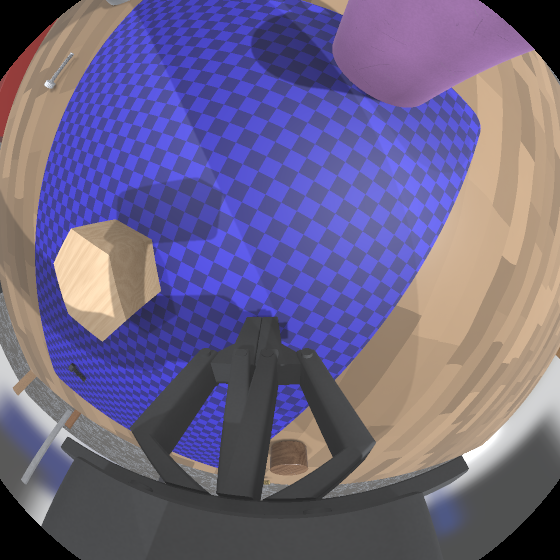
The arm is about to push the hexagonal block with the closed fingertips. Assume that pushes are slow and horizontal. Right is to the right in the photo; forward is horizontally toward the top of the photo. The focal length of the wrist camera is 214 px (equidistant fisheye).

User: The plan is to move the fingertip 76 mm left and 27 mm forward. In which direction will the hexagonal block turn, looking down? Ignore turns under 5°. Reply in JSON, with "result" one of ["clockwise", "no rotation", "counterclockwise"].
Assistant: {"result": "no rotation"}
